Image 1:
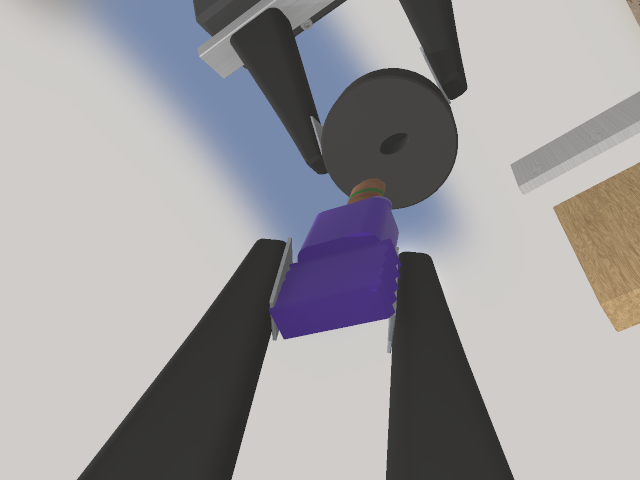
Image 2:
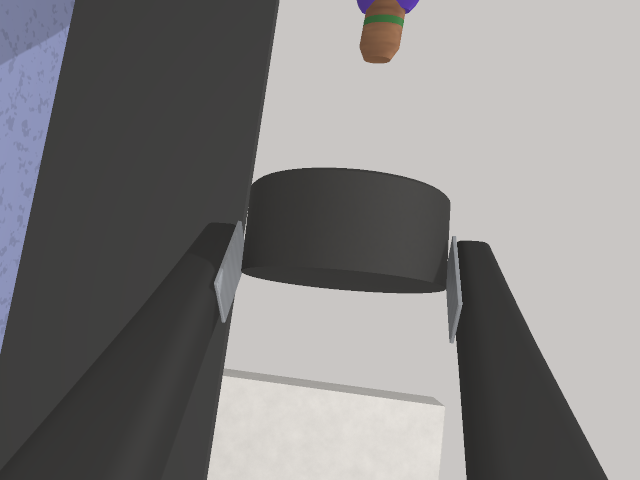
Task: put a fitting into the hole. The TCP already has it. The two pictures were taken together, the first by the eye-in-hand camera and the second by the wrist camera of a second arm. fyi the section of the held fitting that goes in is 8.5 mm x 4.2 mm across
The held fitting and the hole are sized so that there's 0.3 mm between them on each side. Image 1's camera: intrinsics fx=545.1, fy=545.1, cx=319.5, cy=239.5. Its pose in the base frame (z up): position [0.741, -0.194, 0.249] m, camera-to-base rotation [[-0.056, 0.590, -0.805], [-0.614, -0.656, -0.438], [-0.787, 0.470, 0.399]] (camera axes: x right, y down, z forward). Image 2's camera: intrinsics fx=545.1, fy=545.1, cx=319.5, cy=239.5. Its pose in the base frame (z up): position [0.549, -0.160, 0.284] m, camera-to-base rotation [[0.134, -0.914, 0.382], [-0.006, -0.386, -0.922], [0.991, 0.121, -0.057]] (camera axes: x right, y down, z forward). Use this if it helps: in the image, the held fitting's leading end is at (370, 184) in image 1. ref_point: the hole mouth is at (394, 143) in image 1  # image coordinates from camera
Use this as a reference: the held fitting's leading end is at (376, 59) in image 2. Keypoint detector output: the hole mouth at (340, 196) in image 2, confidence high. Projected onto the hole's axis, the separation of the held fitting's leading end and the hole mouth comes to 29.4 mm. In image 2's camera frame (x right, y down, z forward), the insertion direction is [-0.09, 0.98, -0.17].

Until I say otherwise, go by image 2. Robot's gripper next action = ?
Swing the fitting's tail end 5° left and 3° to the near side, pivoting on its leading end. Twist it 11° counterclockwise, as seen from its tail end. Move the fitting 5.1 mm left and 0.6 mm to the far side. Then push it straight in.

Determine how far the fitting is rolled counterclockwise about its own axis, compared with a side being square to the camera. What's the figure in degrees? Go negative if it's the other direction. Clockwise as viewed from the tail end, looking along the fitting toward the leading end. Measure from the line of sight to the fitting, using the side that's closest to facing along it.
-16

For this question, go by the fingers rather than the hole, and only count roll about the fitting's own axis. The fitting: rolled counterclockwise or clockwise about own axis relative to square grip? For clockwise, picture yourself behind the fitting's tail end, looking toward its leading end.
counterclockwise
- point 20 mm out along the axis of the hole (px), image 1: (391, 163)
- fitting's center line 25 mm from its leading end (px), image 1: (354, 234)
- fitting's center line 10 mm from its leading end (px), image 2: (384, 17)
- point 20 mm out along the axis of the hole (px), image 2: (348, 102)
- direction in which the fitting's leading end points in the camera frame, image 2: [-0.18, 0.96, -0.21]
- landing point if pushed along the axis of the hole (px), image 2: (366, 198)
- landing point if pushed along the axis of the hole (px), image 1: (378, 151)
